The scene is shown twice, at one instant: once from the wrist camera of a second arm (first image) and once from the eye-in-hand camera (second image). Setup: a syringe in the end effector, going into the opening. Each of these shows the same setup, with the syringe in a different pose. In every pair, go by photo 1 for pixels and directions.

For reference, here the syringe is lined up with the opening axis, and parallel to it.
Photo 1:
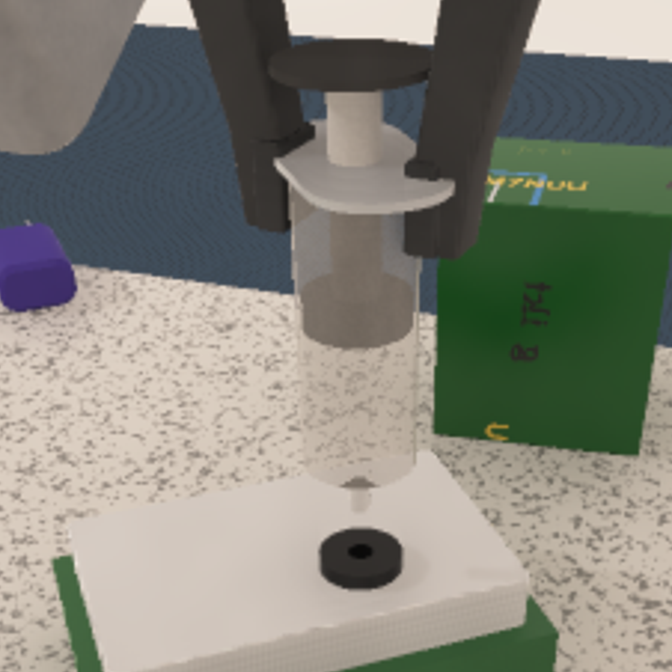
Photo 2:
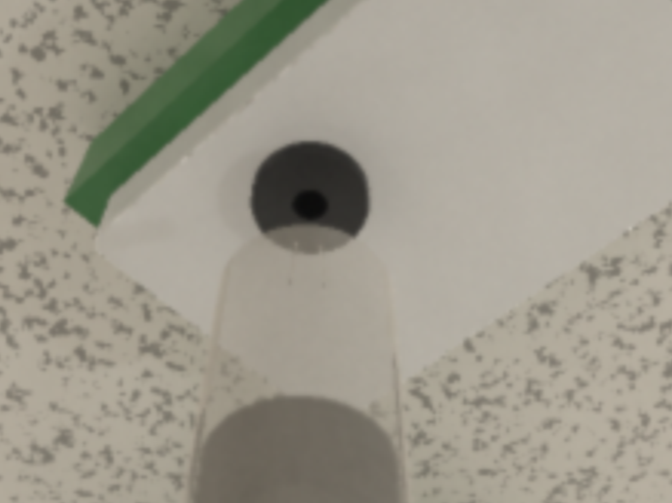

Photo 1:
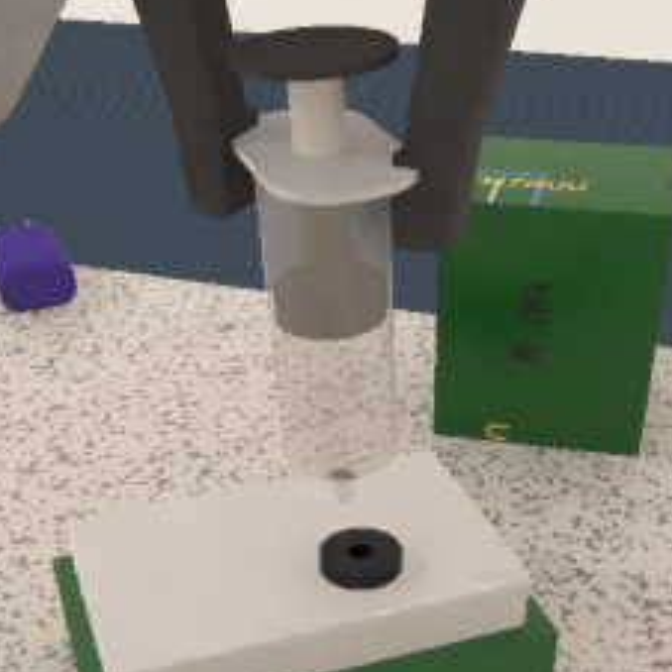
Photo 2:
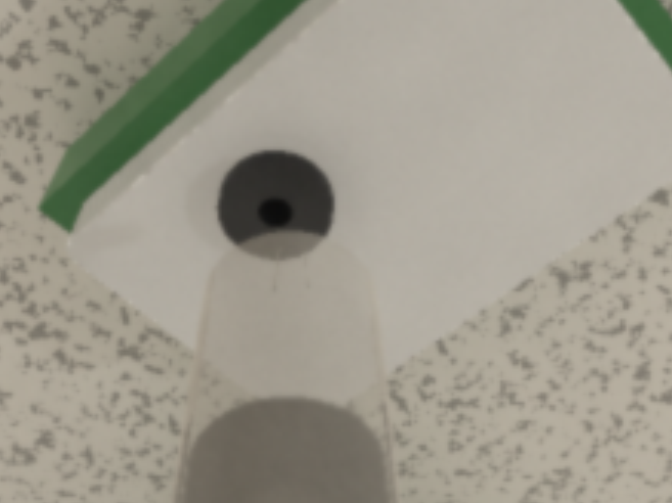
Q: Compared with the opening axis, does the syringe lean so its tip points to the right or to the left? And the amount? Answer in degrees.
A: Right, 2°

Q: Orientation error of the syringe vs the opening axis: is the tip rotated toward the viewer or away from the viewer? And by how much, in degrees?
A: Away, 1°
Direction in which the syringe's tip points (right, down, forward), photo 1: [0.05, 0.78, 0.63]
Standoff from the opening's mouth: 12.8 mm

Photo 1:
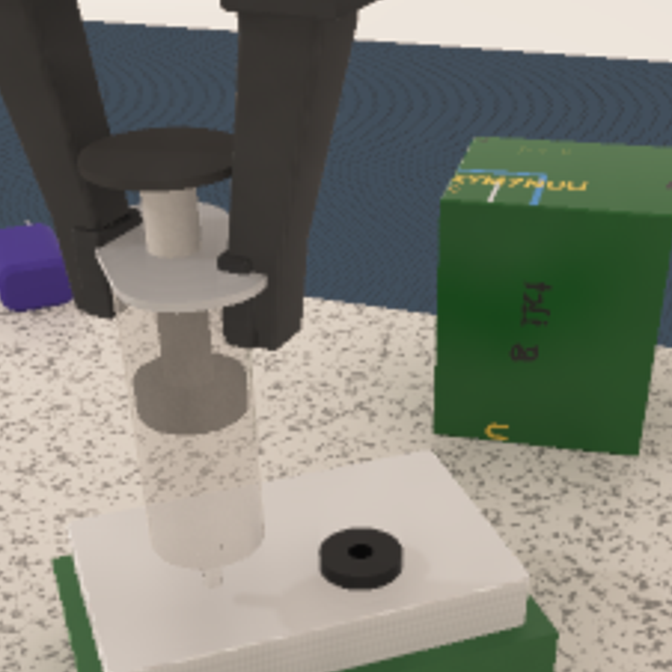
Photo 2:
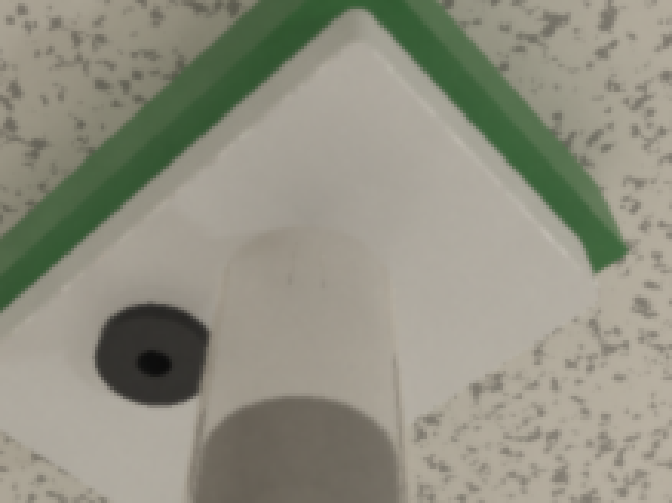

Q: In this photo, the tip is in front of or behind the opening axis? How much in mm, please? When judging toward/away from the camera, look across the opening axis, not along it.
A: In front, 7.7 mm

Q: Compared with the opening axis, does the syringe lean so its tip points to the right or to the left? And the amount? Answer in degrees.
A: 0°

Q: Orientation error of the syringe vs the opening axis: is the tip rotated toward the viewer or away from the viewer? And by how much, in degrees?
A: 0°
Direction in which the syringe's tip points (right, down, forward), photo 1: [0.02, 0.78, 0.62]
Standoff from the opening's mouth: 0.2 mm

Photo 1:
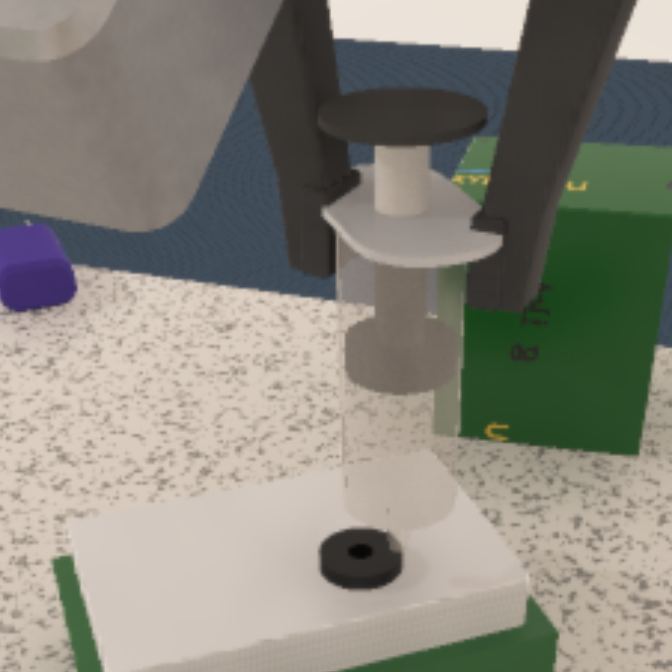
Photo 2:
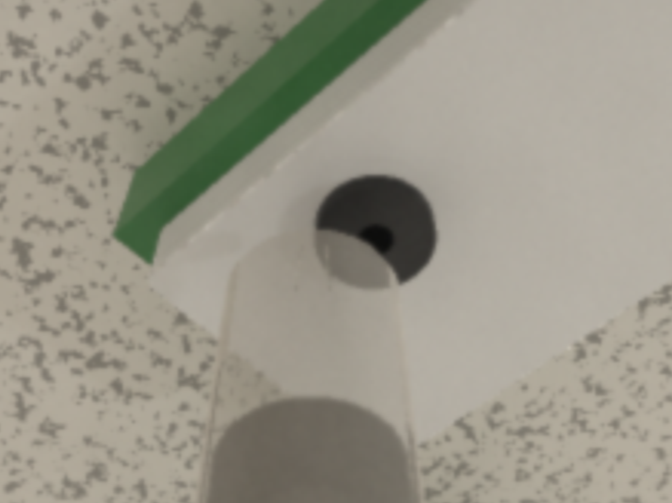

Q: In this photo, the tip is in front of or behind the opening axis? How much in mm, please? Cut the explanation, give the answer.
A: In front, 4.2 mm

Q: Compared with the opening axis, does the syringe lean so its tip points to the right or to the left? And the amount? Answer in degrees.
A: 0°

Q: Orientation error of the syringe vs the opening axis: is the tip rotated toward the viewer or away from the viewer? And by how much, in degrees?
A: 0°
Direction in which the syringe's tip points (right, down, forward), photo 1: [0.02, 0.78, 0.62]
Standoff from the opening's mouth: 4.1 mm
